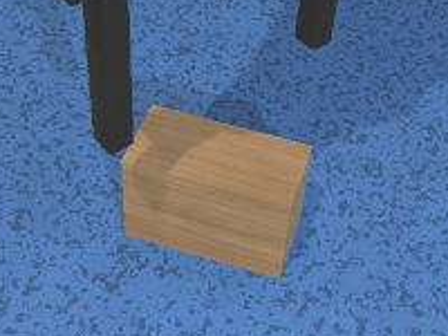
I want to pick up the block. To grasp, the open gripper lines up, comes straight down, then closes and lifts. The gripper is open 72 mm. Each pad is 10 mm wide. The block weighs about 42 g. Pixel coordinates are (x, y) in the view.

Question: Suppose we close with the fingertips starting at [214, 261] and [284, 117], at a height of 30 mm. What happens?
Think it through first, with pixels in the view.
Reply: Way in: clear.
The fingers overlap it by 10 mm from their tips.
Width at the pads: 29 mm
Once gripped, the pads press on it head-on.
Weight: about 42 g
Center of mass: [215, 191], 13 mm horizontally from the middle of where it's gripped
The pads can hold that.
Answer: It's held firmly, and lifts cleanly.
